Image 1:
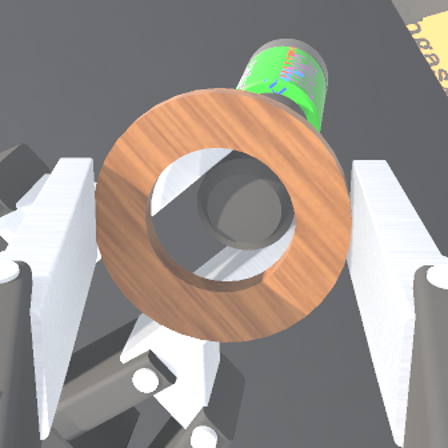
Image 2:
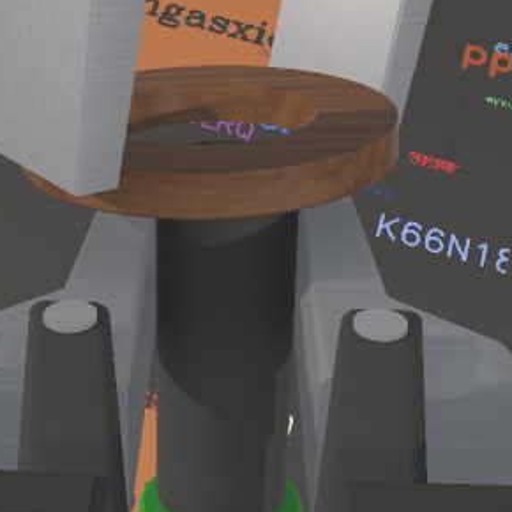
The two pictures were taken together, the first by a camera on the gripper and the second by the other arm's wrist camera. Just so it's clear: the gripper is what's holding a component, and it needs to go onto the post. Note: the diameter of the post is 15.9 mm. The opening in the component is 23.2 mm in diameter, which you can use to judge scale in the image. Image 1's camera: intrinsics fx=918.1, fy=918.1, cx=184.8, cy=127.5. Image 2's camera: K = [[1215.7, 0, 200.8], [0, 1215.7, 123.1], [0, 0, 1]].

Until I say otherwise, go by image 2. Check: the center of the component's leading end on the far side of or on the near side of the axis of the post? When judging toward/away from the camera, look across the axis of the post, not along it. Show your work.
Image 2: leading end at (209, 152), post at (228, 159)
Image 1: leading end at (222, 212), post at (244, 209)
Let g be the gap along the axis, d the offset away from image 2's camera, and s the offset to the right in image 2
s ≈ -2.2 mm
In image 2 it looks 0.7 mm out along the axis: 0.92 g + 0.39 d = 0.7
In image 1 it looks 1.5 mm out along the axis: 0.39 g - 0.79 d + 0.47 s = 1.5
Solving: g = 1.8 mm, d = -2.3 mm
Answer: near side
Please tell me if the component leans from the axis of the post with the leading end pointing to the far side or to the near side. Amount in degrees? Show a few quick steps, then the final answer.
Leading end at (209, 152)
10 mm back along its center line: (206, 62)
If it were straight, that would be at (210, 64)
The difference has a component of 2.1 px to the far side
At about 2.98 px/mm, that's 2.1 / 2.98 = 0.7 mm
Its rear end leans asin(0.7 / 10) = 4° that way, so its leading end points to the near side
Answer: near side, 4°
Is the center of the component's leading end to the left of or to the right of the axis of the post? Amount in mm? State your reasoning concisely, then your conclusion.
Leading end at (209, 152), post at (228, 159)
Gap along the axis ≈ 1.7 mm
Pushed straight on, it lands at (208, 167)
Its miss has a component of 19.7 px left
Scale that way ≈ 9.18 px/mm
Offset = 19.7 / 9.18 = 2.1 mm
Answer: left, 2.1 mm
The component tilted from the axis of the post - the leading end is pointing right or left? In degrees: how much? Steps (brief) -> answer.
Leading end at (209, 152)
10 mm back along its center line: (206, 62)
If it were straight, that would be at (210, 64)
The difference has a component of 4.0 px left
At about 9.53 px/mm, that's 4.0 / 9.53 = 0.4 mm
Its rear end leans asin(0.4 / 10) = 2° that way, so its leading end points right
Answer: right, 2°
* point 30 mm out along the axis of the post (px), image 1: (216, 295)
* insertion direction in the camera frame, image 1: [0.18, -0.29, 0.94]
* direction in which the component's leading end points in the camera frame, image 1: [0.16, -0.21, 0.96]
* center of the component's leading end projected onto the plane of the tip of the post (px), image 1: (224, 208)
